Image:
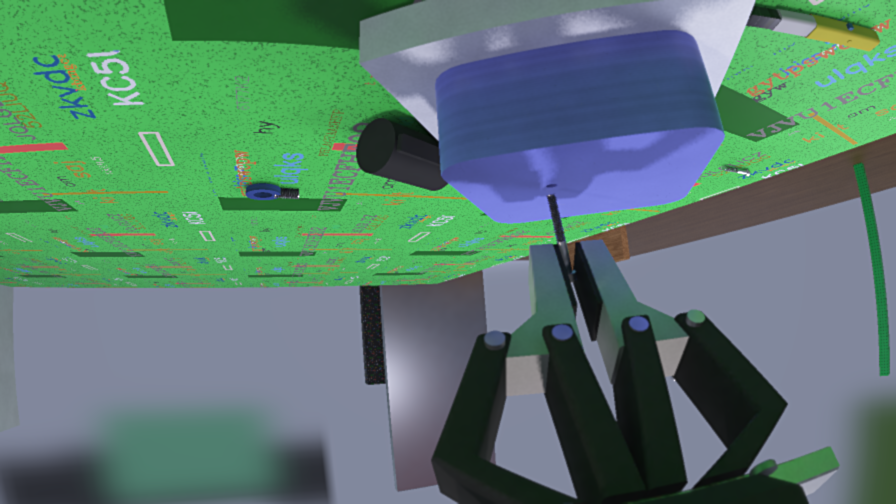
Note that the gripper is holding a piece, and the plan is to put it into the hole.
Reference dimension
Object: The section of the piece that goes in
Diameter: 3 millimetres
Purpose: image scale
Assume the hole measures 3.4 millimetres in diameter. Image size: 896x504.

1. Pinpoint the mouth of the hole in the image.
(551, 185)

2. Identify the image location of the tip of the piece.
(550, 194)

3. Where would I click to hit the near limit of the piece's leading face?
(550, 194)

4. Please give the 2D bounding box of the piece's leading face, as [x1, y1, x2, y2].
[545, 193, 555, 195]

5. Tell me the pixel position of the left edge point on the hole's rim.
(545, 186)

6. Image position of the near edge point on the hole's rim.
(551, 184)

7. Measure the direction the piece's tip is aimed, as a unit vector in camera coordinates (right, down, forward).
[-0.25, -0.96, -0.14]

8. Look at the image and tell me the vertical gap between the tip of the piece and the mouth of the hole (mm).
2.2 mm

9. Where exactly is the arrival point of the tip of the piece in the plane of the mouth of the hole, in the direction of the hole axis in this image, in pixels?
(549, 187)

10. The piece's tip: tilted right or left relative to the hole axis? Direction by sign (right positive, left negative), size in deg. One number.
-6

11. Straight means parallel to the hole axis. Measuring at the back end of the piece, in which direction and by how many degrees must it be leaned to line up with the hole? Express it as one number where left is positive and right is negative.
+6°

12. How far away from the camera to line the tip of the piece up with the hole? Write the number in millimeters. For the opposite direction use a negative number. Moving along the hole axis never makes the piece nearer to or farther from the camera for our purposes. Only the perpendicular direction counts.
-1.2

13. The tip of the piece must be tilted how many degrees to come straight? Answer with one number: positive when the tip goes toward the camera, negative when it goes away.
-19°

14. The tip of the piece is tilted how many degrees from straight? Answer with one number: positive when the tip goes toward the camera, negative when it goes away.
+19°
